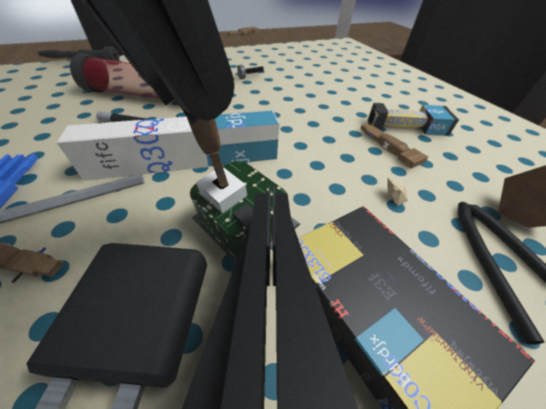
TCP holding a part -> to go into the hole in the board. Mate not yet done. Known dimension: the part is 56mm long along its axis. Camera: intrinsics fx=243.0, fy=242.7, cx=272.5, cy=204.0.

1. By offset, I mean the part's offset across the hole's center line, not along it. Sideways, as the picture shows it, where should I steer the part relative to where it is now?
Further left
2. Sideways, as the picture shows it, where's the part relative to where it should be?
Too far right
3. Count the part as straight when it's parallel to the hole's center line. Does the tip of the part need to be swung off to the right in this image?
No.
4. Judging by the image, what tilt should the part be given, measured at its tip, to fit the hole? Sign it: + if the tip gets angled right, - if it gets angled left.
-3°
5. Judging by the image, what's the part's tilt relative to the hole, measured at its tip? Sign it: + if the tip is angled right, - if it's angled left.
3°
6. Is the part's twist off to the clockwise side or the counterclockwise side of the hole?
clockwise
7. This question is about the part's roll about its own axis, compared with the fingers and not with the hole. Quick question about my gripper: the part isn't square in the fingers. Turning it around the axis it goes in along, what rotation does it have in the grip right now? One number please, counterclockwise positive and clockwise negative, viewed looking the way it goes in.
-23°
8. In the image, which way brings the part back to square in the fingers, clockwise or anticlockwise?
anticlockwise
